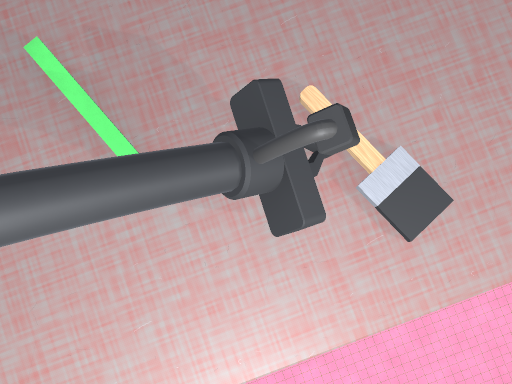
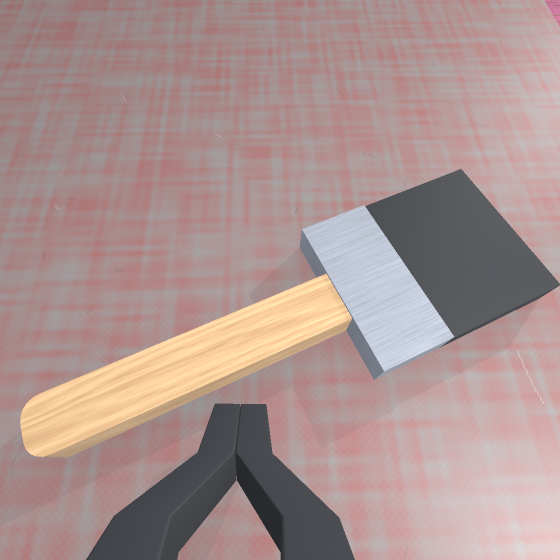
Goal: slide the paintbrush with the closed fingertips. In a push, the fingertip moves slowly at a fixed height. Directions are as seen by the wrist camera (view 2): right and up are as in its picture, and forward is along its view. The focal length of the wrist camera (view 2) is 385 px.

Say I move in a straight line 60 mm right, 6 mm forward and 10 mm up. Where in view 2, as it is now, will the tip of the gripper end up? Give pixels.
(431, 379)

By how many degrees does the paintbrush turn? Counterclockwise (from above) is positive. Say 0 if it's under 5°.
0

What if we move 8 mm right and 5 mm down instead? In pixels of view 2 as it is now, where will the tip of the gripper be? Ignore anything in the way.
(267, 435)

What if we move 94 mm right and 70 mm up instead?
(553, 184)

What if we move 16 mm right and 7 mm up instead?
(293, 394)

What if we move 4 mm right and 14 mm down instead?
(255, 466)
